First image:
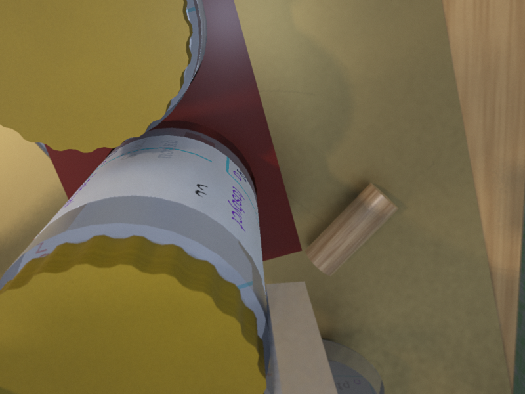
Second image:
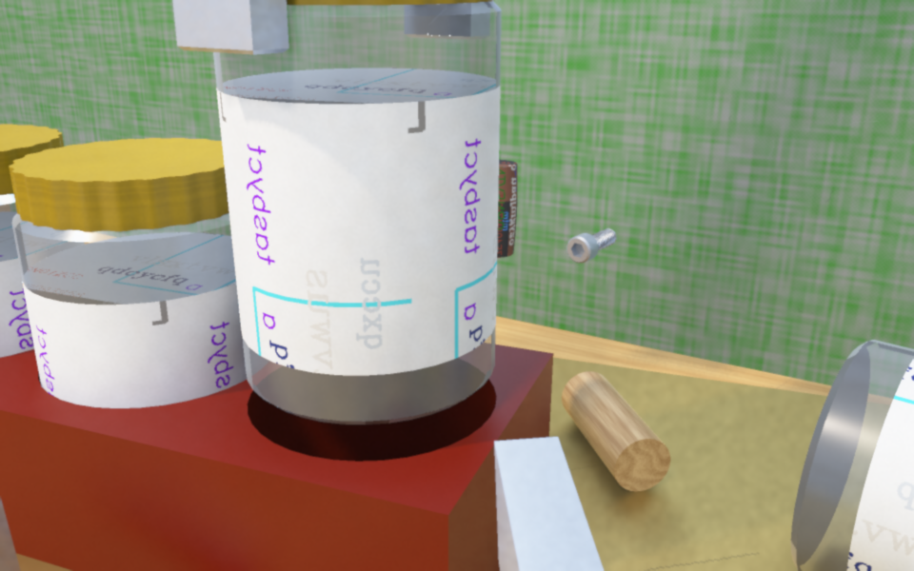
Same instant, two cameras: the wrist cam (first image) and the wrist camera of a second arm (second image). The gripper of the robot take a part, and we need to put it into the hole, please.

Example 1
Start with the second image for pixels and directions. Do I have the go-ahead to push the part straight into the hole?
Yes. It's lined up and straight, so slide it straight in.
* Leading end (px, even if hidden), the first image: [175, 206]
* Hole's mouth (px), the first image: [177, 199]
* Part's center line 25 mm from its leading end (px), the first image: [166, 234]
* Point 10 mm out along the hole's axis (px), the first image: [175, 208]
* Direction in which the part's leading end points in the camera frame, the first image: [-0.03, -0.34, 0.94]
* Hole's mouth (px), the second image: [373, 395]
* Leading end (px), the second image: [372, 365]
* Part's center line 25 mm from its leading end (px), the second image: [368, 274]
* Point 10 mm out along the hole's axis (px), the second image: [372, 360]
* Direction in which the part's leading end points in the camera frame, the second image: [0.00, 0.93, 0.36]
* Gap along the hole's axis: 8.4 mm
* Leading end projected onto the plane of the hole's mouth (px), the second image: [373, 394]
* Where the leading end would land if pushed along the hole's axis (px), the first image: [177, 199]
